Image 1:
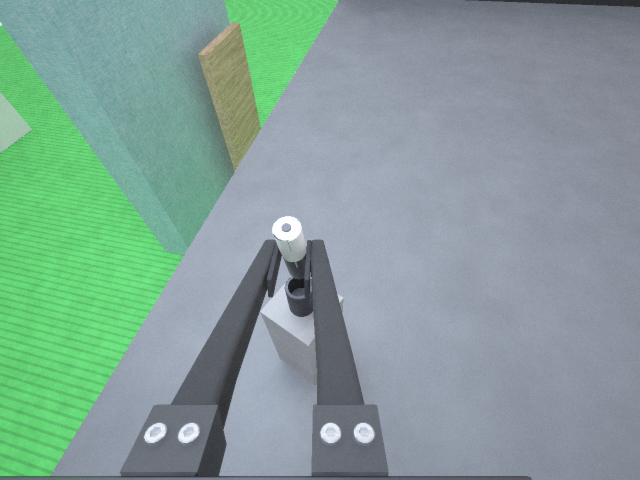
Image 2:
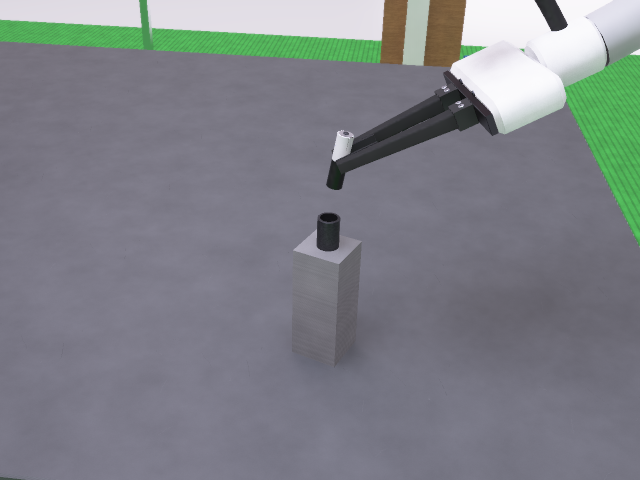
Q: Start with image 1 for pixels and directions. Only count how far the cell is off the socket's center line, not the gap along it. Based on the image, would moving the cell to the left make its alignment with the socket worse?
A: No
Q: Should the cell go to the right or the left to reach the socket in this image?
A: The left
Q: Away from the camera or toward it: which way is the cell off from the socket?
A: toward
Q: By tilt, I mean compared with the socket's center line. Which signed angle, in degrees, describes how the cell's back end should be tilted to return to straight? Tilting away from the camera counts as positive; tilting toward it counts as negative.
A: +9°
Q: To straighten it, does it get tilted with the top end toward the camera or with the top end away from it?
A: Top away
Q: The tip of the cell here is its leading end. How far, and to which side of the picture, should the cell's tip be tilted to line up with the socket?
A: 4° to the left
